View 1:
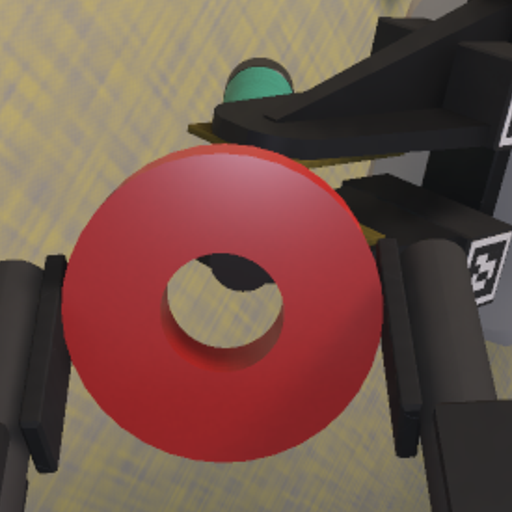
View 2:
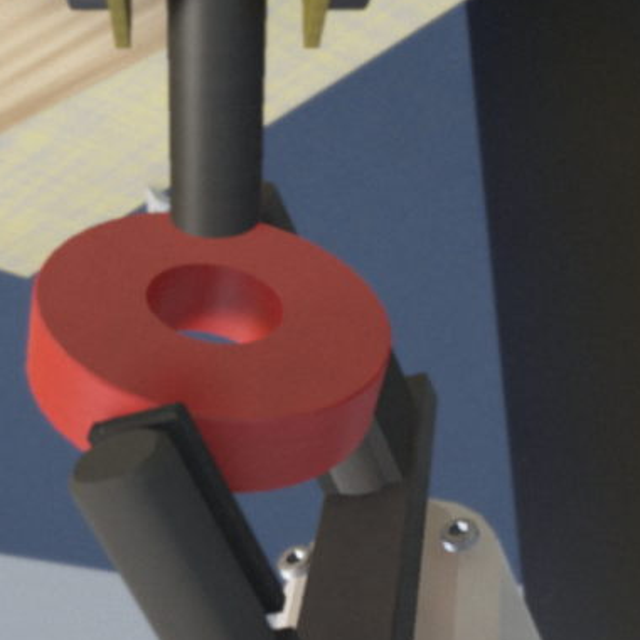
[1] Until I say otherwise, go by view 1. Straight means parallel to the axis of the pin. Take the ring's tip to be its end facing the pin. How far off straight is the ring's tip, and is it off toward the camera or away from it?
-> 8°, away from the camera
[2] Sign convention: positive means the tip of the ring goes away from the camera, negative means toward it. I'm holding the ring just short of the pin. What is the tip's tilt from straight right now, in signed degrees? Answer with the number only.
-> 8
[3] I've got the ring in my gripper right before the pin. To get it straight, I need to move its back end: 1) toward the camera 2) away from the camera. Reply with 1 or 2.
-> 2
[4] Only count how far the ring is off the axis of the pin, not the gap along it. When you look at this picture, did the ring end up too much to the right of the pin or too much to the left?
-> left
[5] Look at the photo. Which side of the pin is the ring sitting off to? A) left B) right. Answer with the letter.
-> A
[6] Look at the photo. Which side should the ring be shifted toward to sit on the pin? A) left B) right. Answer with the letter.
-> B
